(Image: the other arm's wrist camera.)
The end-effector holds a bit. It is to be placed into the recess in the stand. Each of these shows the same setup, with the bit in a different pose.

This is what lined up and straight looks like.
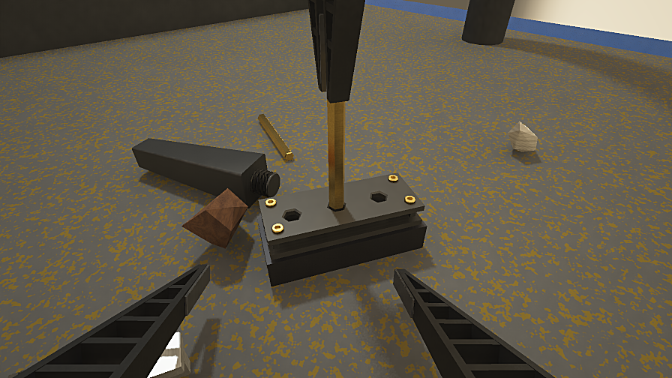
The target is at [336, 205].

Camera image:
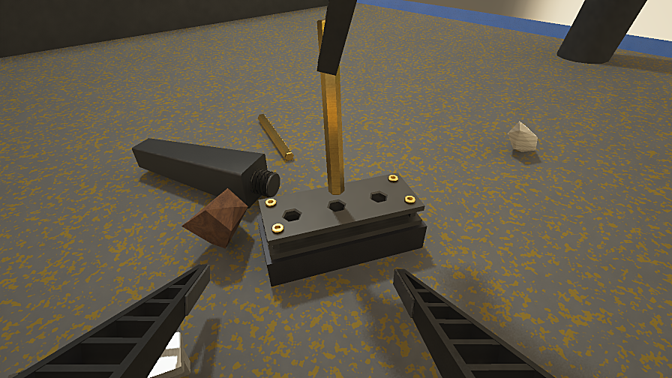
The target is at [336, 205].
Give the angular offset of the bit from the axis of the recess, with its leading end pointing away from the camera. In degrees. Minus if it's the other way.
-7.0

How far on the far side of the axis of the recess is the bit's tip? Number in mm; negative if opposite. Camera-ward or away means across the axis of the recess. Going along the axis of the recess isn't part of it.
0

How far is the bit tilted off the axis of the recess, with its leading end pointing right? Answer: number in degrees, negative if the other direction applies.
2.5

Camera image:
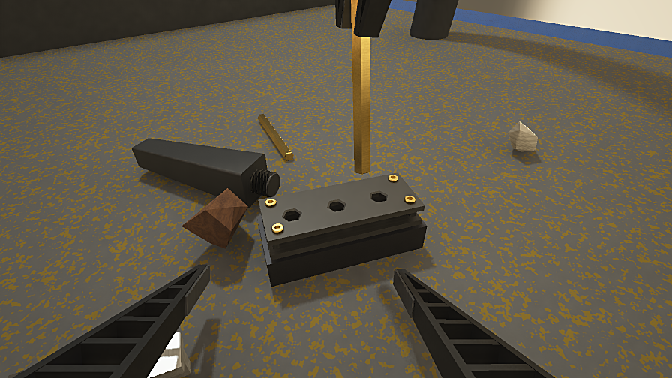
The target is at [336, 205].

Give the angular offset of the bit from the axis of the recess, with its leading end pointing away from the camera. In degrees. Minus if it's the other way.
-7.0

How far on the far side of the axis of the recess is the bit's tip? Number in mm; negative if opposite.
-2

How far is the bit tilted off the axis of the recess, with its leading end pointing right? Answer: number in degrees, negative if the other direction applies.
2.6
